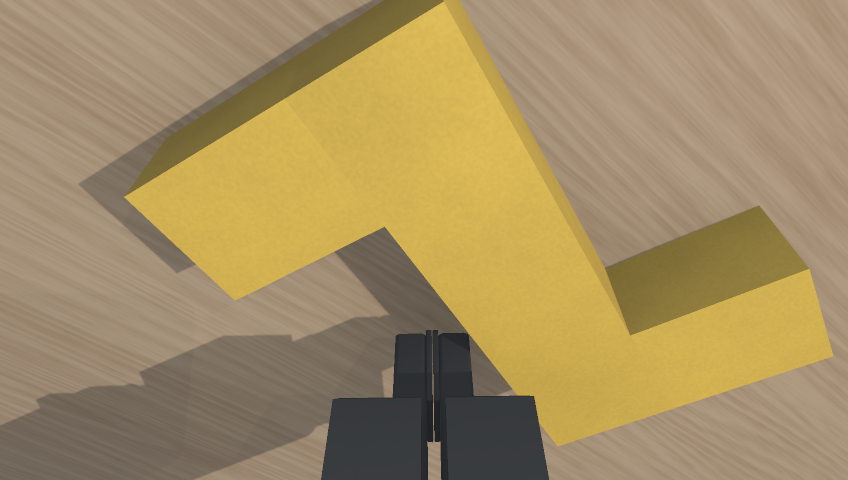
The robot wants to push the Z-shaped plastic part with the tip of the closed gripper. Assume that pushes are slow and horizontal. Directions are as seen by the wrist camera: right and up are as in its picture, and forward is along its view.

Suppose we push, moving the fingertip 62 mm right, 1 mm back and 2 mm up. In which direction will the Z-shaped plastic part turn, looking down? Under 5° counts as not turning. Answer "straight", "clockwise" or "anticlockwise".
anticlockwise
